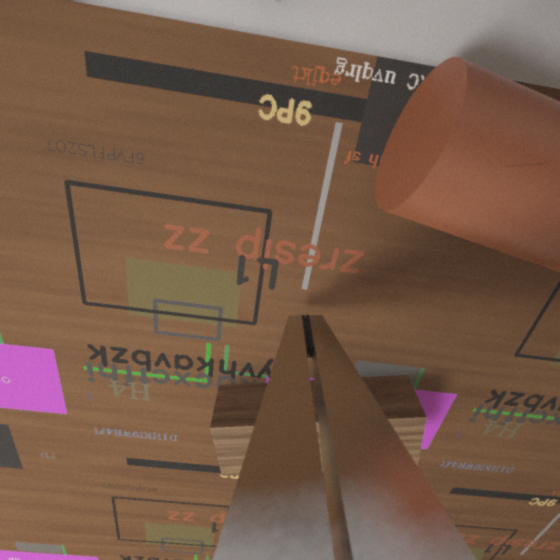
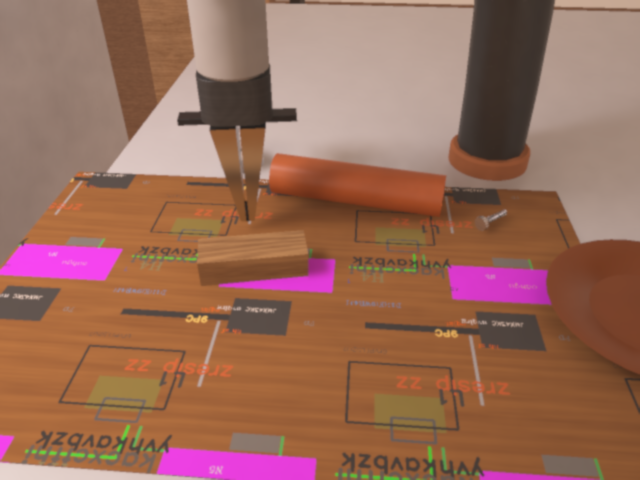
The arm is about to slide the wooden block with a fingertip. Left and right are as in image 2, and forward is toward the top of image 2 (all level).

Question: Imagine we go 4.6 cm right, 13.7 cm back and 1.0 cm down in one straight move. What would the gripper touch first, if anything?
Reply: The wooden block
